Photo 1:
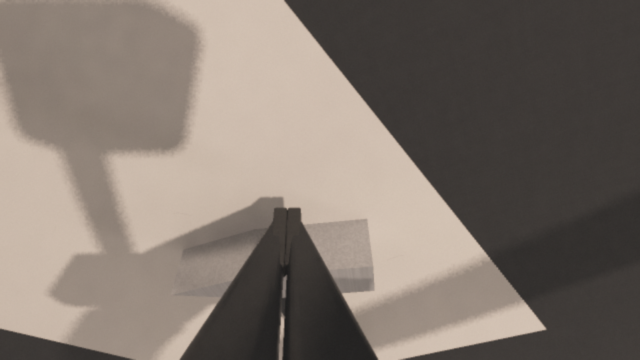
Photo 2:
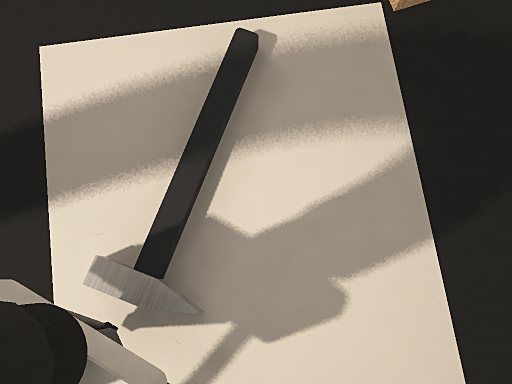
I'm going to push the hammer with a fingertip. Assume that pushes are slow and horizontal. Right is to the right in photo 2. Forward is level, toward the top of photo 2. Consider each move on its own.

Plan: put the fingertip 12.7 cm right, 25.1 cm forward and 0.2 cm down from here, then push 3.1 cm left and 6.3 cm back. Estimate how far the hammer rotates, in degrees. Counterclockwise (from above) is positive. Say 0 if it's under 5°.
0

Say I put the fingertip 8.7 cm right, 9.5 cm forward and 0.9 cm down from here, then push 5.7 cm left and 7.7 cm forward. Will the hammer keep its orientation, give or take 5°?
No

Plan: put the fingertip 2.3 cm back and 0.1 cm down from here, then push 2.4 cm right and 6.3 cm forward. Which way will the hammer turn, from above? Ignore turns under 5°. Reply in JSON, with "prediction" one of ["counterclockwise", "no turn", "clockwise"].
{"prediction": "no turn"}
